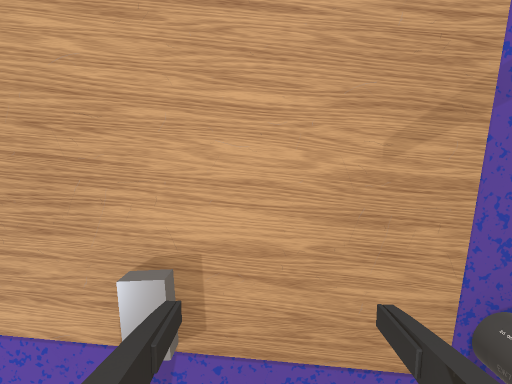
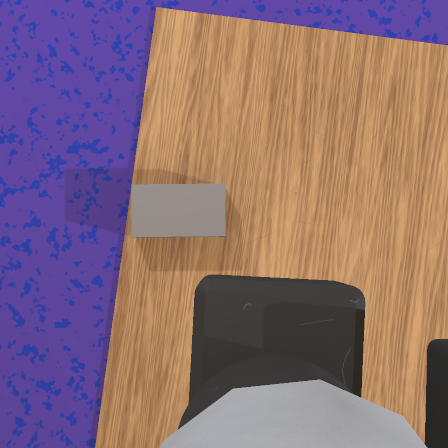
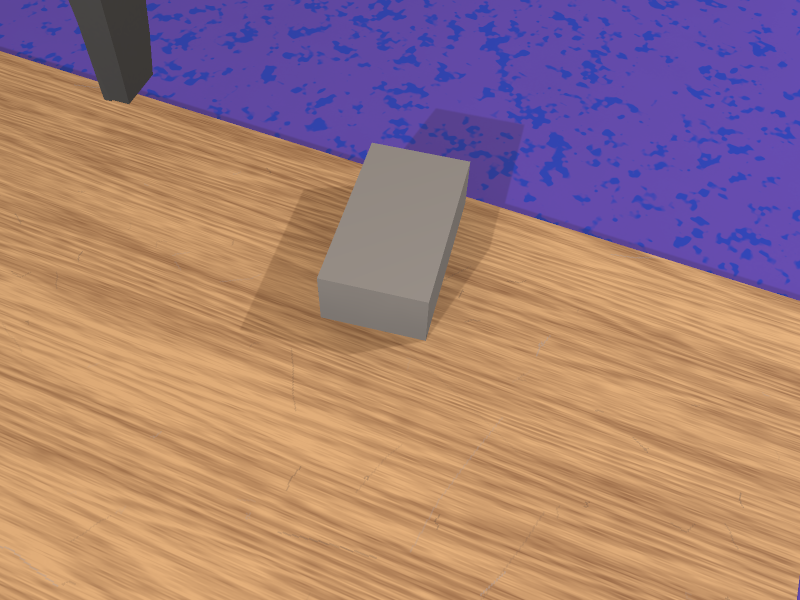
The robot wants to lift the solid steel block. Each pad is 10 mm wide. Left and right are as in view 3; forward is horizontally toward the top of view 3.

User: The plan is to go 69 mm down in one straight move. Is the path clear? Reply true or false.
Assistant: true
